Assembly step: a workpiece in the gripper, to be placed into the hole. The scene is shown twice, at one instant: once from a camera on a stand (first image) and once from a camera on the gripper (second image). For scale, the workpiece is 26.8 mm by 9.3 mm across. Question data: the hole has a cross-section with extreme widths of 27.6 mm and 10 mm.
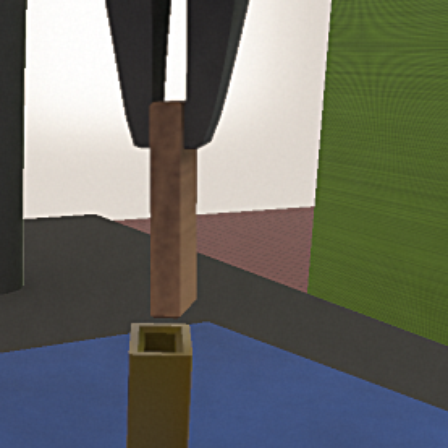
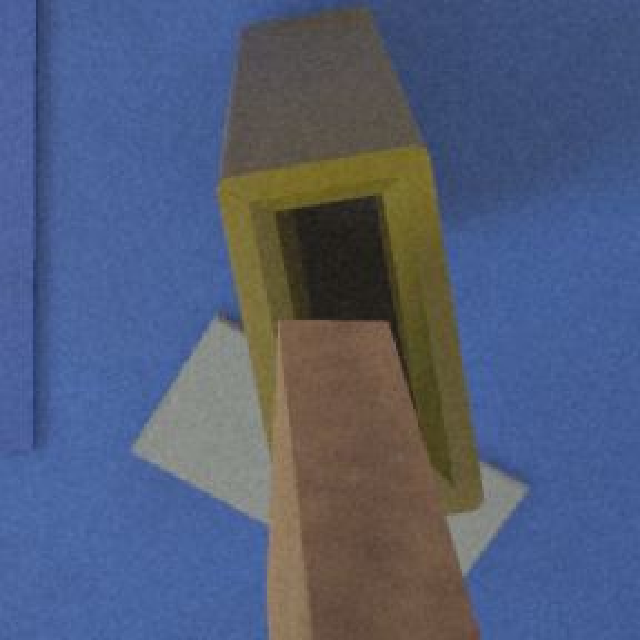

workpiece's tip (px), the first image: (174, 309)
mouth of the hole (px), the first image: (160, 338)
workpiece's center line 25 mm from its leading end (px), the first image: (174, 231)
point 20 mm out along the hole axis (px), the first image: (162, 276)
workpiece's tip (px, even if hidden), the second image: (324, 456)
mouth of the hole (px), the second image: (354, 349)
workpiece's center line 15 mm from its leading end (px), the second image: (340, 563)
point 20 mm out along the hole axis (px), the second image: (370, 462)
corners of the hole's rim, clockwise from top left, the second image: (273, 219), (384, 200), (430, 473), (326, 489)
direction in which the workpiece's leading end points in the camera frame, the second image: [-0.01, -0.27, 0.96]
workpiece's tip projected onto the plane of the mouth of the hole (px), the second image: (321, 412)
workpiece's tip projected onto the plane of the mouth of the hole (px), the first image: (173, 333)

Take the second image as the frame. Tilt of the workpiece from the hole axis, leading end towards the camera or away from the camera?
towards

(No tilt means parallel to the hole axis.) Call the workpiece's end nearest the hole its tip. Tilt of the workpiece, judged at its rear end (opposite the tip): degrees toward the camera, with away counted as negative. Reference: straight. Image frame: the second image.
-2°

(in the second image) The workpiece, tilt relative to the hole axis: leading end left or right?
left

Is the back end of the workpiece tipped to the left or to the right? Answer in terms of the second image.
right

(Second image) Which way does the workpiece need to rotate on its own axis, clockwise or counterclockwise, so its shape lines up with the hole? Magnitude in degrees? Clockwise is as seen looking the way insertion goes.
12° counterclockwise

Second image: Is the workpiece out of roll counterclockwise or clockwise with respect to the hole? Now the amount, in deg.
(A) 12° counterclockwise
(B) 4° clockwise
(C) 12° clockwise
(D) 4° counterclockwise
C

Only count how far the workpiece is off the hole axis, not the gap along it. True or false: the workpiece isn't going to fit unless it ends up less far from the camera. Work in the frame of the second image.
True

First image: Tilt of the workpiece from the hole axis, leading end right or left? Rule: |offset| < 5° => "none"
none

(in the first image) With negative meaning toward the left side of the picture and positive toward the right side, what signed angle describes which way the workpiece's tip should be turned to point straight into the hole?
-2°

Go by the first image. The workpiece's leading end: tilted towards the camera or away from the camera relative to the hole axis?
towards

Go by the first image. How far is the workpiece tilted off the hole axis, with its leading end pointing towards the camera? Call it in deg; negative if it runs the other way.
2
